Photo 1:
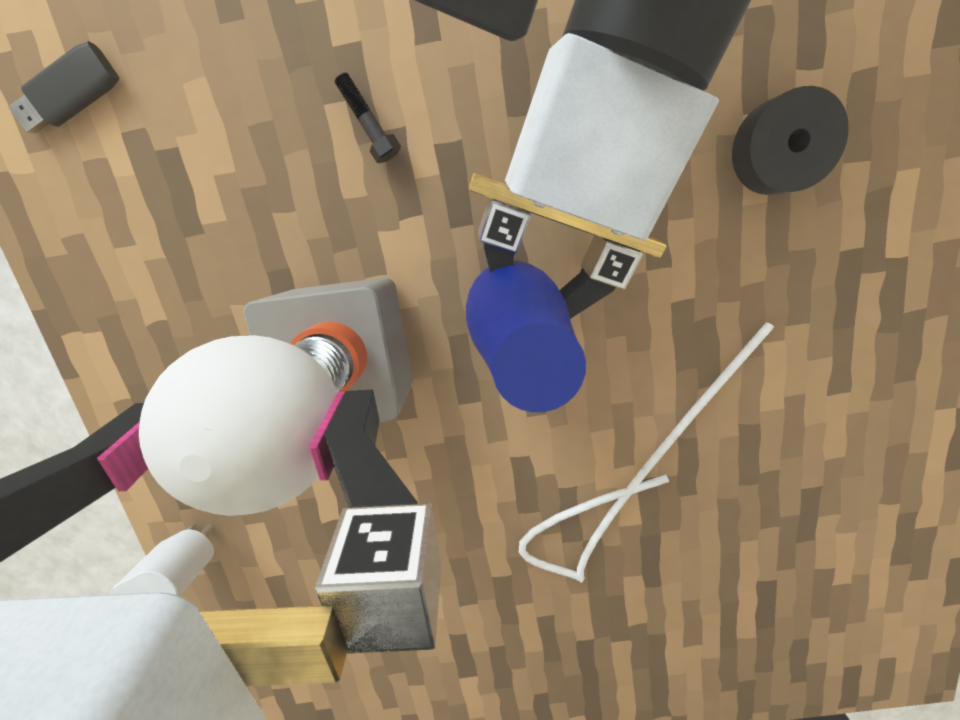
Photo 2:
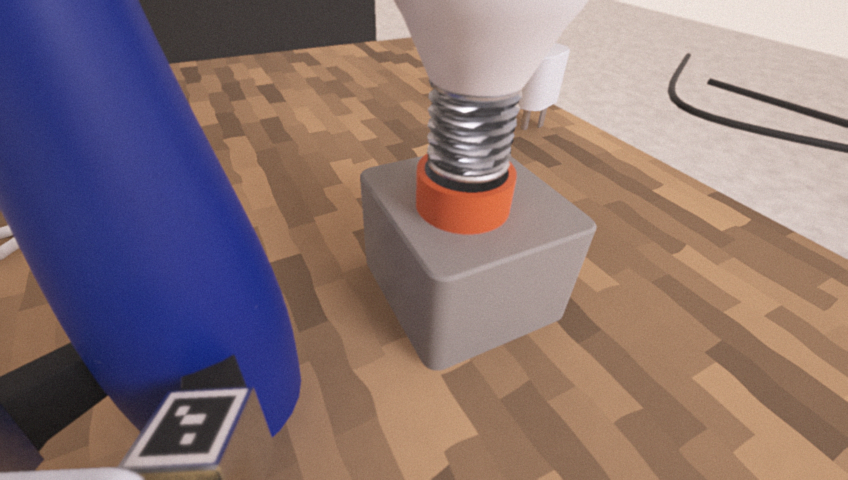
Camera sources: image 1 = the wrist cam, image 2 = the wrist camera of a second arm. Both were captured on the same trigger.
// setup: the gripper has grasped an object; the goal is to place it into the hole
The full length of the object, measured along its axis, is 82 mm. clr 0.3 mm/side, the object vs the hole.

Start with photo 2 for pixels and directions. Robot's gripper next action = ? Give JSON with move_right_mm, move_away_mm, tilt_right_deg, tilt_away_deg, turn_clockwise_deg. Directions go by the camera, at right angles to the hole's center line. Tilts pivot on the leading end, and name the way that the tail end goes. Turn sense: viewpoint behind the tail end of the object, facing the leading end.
{"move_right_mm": 0.0, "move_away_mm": 0.0, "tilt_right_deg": 0, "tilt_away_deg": 0, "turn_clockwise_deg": 0}
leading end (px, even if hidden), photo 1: [320, 365]
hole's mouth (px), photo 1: [322, 363]
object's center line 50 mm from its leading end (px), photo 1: [262, 413]
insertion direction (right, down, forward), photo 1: [0.00, -0.28, 0.96]
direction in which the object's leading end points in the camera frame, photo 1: [0.00, -0.28, 0.96]
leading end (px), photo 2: [467, 162]
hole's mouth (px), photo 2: [466, 169]
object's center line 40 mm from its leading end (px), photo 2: [483, 20]
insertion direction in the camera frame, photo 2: [-0.03, 0.76, 0.65]
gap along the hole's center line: 2.3 mm
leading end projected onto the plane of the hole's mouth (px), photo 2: [466, 169]
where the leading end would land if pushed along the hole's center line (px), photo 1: [322, 363]
